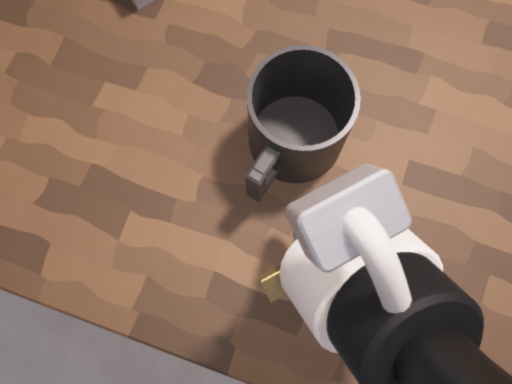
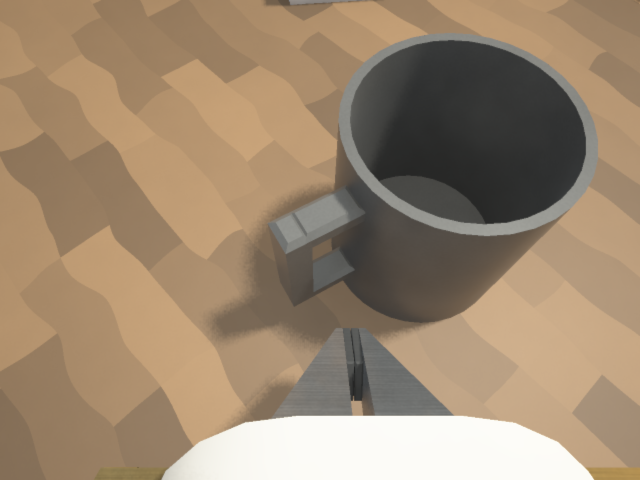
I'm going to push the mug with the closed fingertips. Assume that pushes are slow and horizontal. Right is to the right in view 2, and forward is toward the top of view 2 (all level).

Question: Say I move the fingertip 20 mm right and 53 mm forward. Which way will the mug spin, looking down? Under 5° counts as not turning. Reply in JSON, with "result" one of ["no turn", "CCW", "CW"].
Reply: {"result": "CW"}

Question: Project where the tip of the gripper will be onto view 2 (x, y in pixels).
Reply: [398, 203]

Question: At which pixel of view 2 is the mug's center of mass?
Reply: [417, 210]
